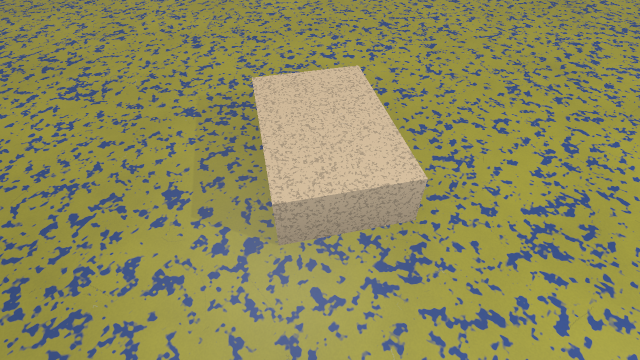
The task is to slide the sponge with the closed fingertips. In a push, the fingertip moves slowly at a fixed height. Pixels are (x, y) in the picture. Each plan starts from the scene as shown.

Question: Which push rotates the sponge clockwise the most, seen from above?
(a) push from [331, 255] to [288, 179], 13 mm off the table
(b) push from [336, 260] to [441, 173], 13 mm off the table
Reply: (a)
